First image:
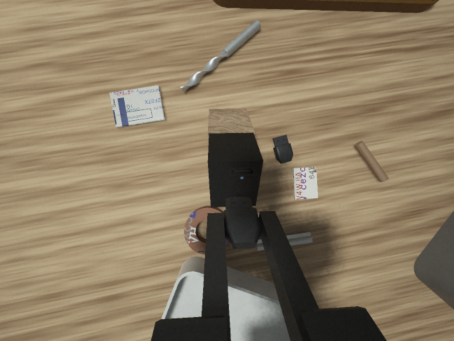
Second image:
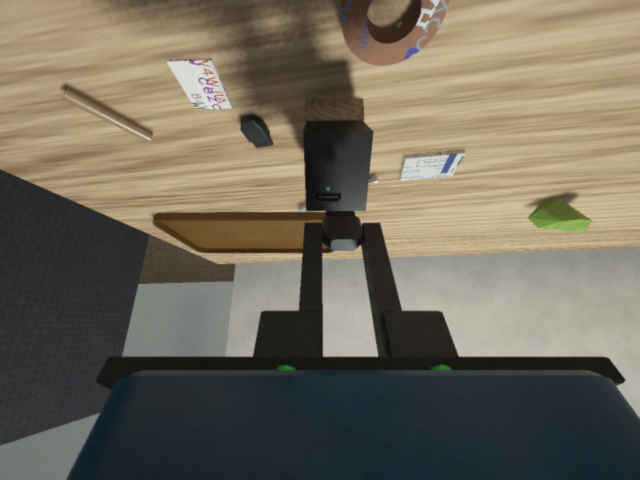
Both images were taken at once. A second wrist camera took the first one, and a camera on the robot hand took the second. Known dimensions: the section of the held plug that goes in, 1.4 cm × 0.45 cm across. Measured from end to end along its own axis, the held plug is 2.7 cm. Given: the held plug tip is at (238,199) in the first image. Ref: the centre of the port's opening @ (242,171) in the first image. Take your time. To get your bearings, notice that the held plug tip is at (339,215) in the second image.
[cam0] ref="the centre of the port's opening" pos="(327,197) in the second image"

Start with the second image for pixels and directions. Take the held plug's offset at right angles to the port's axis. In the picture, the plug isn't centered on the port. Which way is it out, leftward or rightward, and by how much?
Rightward, 5.2 mm

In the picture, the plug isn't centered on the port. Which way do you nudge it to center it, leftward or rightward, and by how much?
Leftward, 5.2 mm

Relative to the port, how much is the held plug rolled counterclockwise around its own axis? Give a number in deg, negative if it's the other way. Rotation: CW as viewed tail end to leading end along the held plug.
0

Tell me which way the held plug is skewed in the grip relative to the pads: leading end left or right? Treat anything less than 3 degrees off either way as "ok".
ok
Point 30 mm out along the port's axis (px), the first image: (249,208)
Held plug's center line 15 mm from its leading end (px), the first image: (241,222)
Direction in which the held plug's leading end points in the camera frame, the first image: [-0.06, -0.63, 0.78]
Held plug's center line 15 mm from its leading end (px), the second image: (341,230)
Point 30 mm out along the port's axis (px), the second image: (329,223)
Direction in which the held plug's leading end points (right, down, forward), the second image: [0.00, -0.53, 0.85]
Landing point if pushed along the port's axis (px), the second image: (337,196)
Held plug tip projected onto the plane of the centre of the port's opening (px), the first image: (234,172)
